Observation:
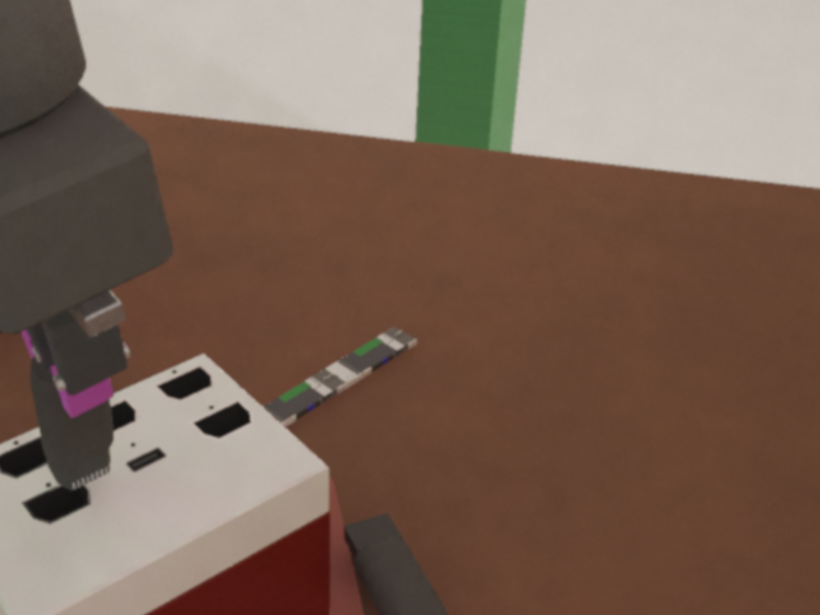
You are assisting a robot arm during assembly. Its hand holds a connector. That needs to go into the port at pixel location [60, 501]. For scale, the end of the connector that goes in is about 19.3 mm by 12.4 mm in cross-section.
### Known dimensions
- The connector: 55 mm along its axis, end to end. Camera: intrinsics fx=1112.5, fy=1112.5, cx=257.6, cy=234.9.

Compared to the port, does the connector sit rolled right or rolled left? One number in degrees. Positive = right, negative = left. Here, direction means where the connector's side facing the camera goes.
-4

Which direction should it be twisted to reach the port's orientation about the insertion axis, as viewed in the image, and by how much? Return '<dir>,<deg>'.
counterclockwise,4

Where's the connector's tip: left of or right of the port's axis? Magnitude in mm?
Right, 8.8 mm

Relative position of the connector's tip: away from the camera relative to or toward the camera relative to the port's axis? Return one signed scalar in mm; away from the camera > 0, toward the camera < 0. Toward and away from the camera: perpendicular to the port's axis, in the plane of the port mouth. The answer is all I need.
3.1

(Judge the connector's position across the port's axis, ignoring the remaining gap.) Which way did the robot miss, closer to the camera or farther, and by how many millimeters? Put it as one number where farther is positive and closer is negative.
+3.1 mm

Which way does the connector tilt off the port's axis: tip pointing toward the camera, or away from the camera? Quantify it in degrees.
Away, 11°

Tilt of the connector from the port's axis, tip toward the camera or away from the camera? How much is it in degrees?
Away, 11°

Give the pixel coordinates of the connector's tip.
(82, 468)

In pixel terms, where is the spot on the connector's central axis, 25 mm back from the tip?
(75, 421)

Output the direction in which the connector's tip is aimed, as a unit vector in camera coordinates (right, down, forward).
[-0.02, 0.73, 0.68]

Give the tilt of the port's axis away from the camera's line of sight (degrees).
46°

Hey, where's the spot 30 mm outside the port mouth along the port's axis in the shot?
(48, 432)

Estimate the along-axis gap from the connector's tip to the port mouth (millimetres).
9.5 mm

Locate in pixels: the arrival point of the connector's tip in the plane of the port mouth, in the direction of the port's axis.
(86, 489)
